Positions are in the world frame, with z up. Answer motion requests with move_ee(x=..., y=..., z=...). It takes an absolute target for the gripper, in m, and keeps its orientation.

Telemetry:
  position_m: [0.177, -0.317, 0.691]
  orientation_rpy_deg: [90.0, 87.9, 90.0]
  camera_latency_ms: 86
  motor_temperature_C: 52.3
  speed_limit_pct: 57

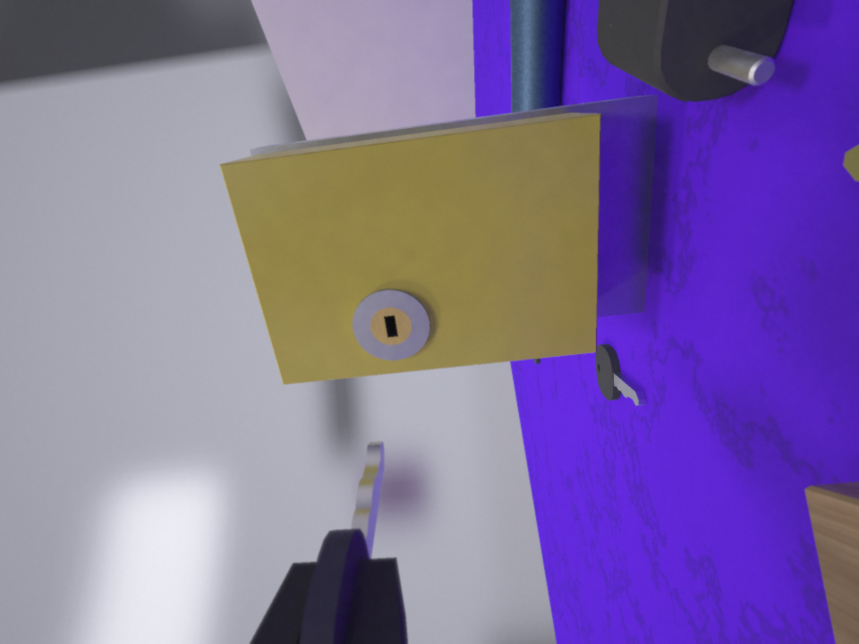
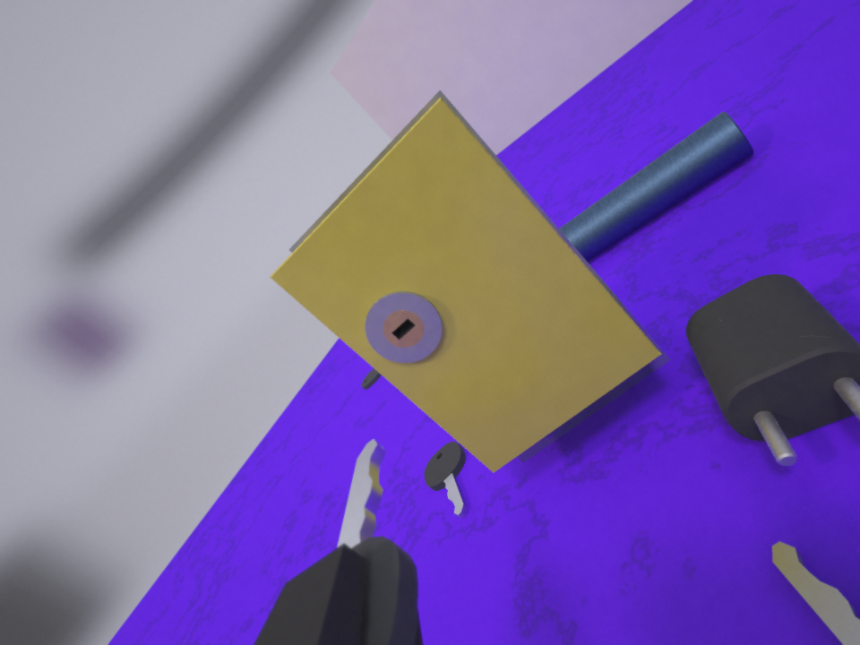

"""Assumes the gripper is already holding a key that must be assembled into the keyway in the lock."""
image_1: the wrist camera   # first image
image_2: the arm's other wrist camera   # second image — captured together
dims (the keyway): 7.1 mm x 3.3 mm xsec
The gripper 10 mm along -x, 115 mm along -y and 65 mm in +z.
move_ee(x=0.167, y=-0.432, z=0.756)

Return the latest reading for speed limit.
57%
